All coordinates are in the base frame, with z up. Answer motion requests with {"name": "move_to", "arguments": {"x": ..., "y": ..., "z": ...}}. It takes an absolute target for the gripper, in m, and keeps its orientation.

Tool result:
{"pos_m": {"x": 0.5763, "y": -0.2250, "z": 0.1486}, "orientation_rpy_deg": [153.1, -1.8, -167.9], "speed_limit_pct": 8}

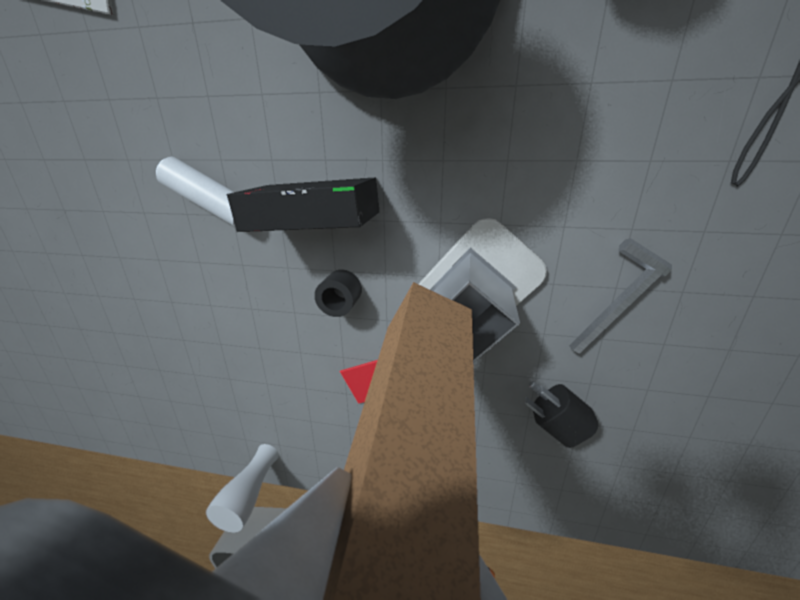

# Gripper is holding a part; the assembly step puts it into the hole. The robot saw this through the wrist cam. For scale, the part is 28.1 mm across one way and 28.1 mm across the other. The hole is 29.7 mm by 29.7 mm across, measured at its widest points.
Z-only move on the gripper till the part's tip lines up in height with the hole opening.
{"name": "move_to", "arguments": {"x": 0.5763, "y": -0.2250, "z": 0.1350}}
